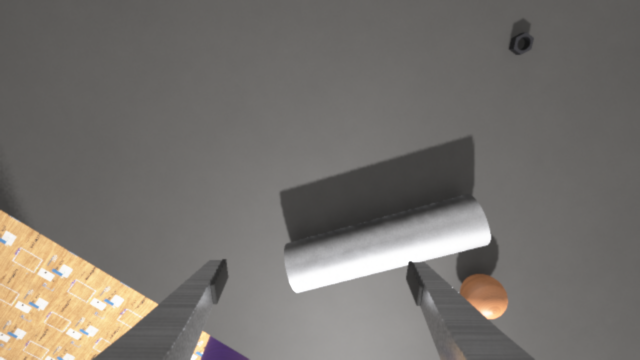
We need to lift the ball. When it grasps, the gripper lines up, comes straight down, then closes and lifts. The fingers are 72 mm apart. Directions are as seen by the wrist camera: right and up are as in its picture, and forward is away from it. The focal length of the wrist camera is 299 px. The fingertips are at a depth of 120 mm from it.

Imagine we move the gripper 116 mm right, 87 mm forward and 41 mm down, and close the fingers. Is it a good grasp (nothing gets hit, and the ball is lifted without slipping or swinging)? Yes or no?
Yes

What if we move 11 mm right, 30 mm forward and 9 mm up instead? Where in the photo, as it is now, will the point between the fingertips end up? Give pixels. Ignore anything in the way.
(339, 233)

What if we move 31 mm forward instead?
(317, 250)
